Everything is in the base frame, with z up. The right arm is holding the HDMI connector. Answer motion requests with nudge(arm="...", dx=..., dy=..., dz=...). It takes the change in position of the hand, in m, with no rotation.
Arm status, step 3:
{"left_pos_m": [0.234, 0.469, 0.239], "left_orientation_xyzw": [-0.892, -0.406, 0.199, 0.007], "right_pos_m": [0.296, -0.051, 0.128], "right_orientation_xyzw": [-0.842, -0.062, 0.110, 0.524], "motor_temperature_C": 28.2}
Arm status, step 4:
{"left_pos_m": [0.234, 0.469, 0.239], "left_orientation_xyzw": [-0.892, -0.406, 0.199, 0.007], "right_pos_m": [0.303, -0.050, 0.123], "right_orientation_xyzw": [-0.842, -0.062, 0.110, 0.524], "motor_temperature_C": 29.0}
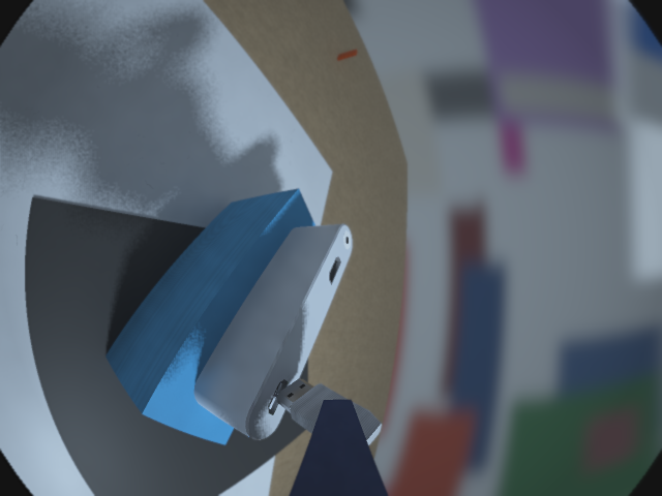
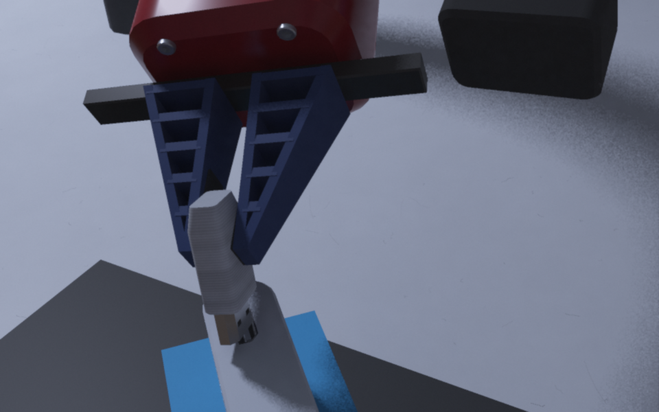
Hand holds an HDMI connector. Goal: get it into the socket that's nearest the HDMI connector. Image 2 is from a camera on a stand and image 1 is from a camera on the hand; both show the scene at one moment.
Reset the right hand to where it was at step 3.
nudge(arm="right", dx=-0.007, dy=-0.001, dz=0.005)
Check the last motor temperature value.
29.0 C
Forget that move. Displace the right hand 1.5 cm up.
nudge(arm="right", dx=0.000, dy=0.000, dz=0.015)
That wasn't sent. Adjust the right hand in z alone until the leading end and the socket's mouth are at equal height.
nudge(arm="right", dx=0.000, dy=0.000, dz=-0.002)
